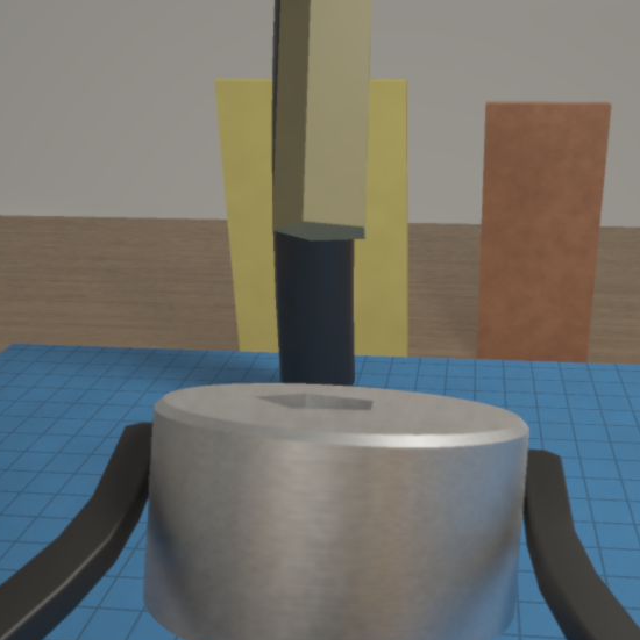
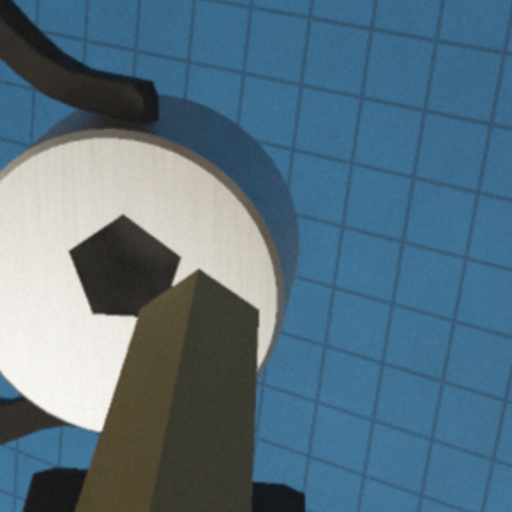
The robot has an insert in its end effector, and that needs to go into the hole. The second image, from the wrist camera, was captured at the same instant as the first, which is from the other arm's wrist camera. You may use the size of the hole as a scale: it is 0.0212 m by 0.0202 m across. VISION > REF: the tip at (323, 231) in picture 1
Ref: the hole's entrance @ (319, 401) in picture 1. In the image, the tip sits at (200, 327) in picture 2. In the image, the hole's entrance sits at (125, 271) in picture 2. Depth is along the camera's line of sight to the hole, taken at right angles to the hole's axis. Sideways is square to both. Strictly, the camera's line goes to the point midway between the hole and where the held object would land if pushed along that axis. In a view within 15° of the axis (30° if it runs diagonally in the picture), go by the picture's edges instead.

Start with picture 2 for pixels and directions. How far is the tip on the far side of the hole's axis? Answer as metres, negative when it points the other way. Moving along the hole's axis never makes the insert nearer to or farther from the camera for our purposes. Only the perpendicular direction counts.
-0.0115
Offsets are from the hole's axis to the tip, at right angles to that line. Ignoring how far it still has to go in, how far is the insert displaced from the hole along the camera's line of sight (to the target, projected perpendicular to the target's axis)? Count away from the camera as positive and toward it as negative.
-11.5 mm
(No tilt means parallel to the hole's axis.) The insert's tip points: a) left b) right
a
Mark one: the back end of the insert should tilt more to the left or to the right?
left
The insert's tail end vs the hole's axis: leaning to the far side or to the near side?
Near side
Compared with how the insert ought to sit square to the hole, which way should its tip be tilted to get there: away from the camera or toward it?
Toward it
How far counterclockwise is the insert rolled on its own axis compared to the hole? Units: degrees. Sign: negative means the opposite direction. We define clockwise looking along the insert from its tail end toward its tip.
1
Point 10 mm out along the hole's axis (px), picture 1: (323, 342)
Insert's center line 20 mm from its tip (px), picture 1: (326, 130)
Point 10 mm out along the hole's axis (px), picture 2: (112, 291)
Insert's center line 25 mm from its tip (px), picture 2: (188, 392)
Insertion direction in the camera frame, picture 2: [0.13, -0.38, 0.91]
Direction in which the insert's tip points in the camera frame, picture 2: [0.02, -0.35, 0.94]
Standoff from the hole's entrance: 0.0305 m
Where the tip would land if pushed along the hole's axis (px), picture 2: (228, 261)
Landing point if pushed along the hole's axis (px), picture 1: (312, 388)
